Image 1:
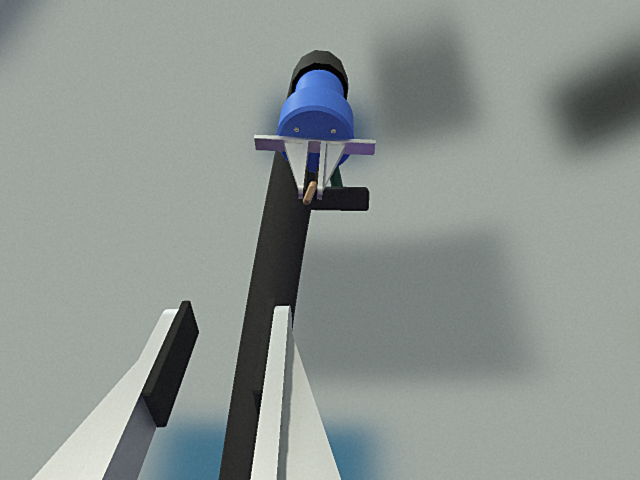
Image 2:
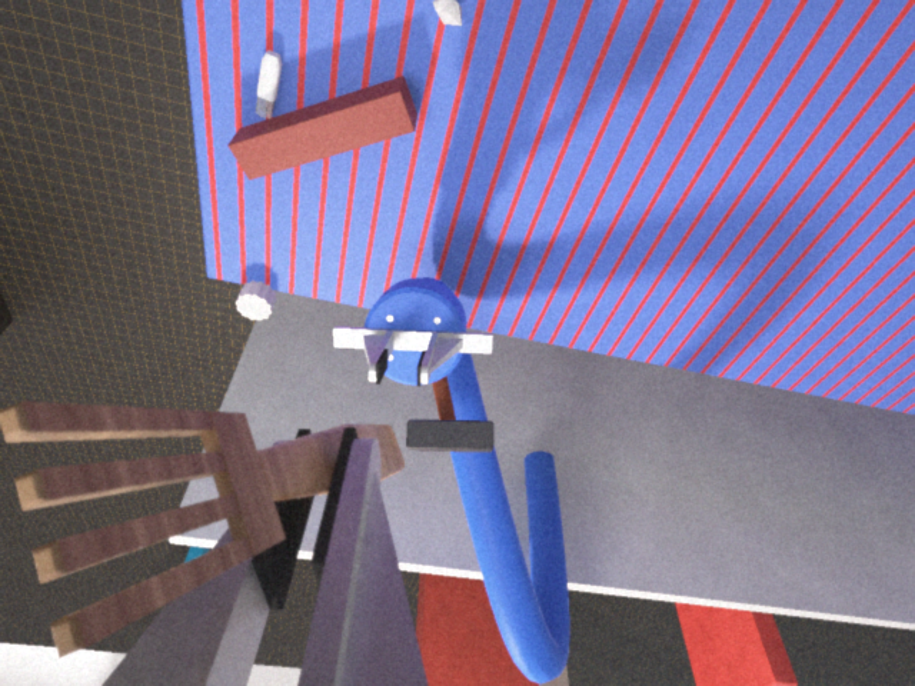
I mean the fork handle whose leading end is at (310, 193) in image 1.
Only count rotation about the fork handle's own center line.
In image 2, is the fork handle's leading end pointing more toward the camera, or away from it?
Away
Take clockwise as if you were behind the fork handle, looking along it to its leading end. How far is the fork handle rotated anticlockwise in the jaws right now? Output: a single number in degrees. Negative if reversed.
20
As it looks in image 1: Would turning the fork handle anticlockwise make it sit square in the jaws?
Yes
